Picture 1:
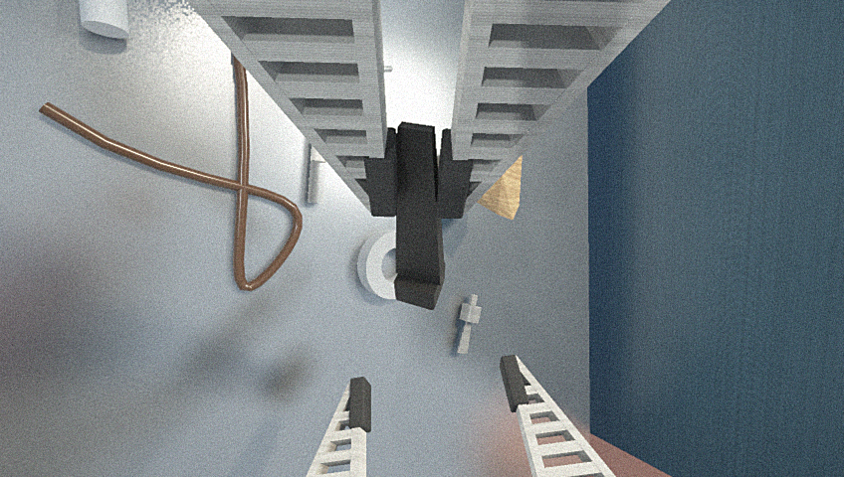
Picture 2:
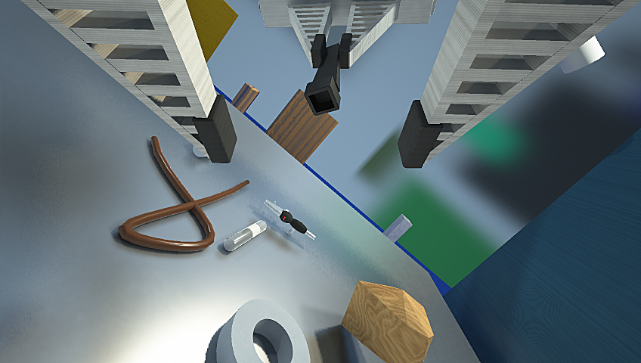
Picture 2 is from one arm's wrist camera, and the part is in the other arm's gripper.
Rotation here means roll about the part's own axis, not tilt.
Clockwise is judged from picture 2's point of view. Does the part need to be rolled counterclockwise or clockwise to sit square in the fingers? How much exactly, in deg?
Clockwise, 18 deg
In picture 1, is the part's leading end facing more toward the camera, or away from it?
Away
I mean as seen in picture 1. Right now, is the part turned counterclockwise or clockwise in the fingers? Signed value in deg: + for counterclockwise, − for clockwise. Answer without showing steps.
-18
